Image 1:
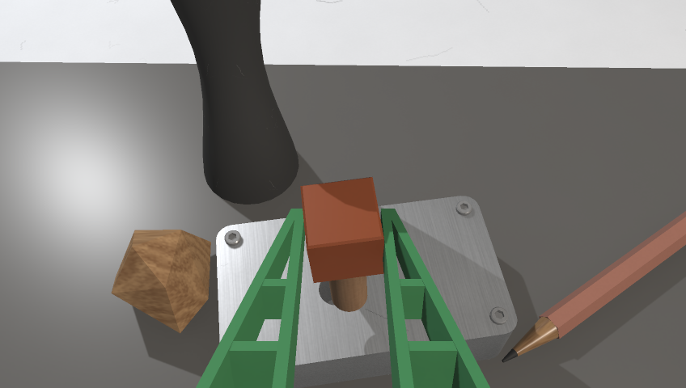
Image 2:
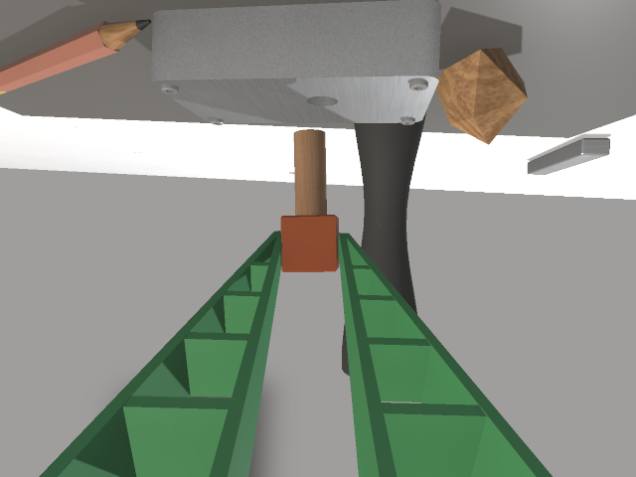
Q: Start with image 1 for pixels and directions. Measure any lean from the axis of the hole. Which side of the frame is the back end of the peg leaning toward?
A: Left
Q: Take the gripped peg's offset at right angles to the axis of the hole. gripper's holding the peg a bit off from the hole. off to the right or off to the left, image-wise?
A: to the right
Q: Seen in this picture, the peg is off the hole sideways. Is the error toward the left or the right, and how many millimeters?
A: Toward the right, 3.8 mm
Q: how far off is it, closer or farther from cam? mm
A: closer, 8.1 mm
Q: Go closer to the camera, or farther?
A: Farther.
